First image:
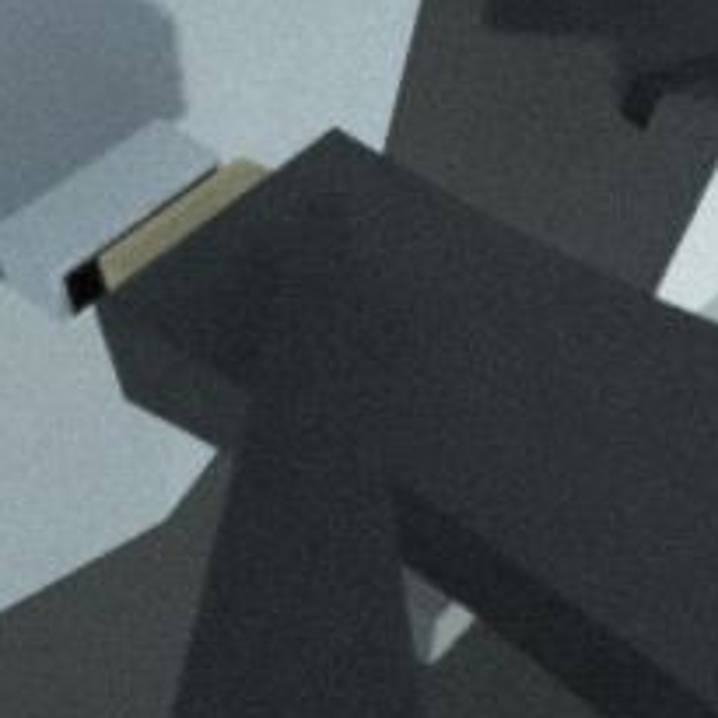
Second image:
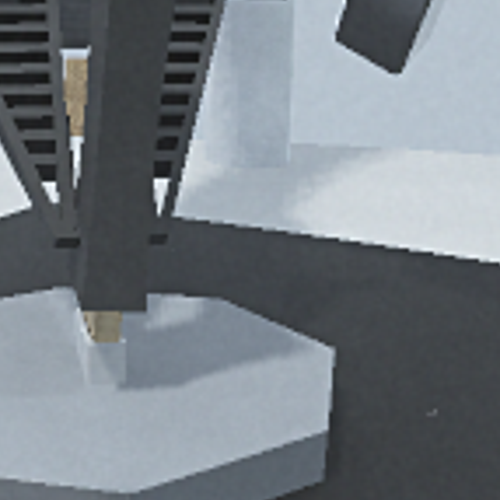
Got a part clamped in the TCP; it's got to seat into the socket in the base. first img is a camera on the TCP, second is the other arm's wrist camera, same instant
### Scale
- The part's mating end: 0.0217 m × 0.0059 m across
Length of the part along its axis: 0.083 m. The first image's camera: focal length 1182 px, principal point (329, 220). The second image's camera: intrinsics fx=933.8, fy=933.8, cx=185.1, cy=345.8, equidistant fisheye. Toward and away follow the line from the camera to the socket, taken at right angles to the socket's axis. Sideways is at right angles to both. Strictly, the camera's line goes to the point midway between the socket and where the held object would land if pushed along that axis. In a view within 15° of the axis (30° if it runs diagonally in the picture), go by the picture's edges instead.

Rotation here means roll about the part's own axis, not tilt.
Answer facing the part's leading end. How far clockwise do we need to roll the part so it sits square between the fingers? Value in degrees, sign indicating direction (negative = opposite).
0.0

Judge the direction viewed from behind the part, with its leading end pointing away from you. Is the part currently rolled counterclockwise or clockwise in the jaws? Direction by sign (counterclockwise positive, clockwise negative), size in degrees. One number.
0.0
